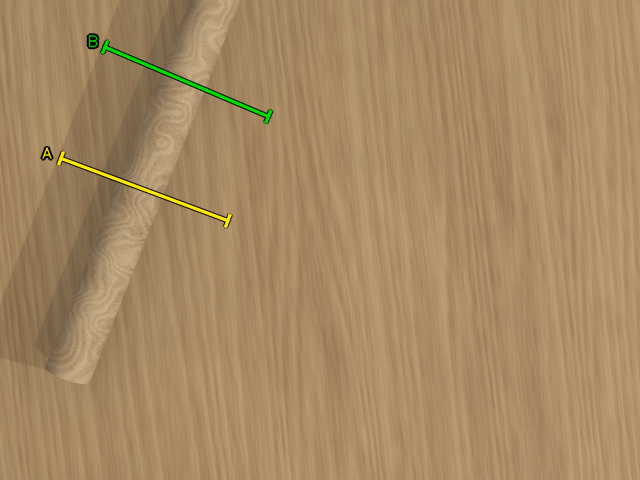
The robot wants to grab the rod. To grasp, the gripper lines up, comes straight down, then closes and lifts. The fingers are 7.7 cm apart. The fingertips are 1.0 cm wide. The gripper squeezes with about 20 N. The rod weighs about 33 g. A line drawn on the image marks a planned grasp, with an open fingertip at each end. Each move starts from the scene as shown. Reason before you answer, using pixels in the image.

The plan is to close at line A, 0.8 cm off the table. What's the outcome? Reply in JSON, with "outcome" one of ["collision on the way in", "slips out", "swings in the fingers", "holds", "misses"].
Open fingertips: (60, 158) and (227, 220)
Way in: clear.
The fingers overlap it by 1.2 cm from their tips.
Width at the pads: 1.9 cm
Once gripped, the pads press on it head-on.
Weight: about 33 g
Center of mass: (143, 182), 0.3 cm horizontally from the middle of where it's gripped
The pads can hold that.
Answer: {"outcome": "holds"}

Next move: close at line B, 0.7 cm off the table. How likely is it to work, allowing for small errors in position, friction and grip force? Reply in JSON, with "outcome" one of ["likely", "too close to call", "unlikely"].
Open fingertips: (105, 47) and (268, 116)
Way in: clear.
The fingers overlap it by 1.3 cm from their tips.
Width at the pads: 1.9 cm
Once gripped, the pads press on it head-on.
Weight: about 33 g
Center of mass: (143, 182), 4.7 cm horizontally from the middle of where it's gripped
The pads can hold that.
Answer: {"outcome": "likely"}
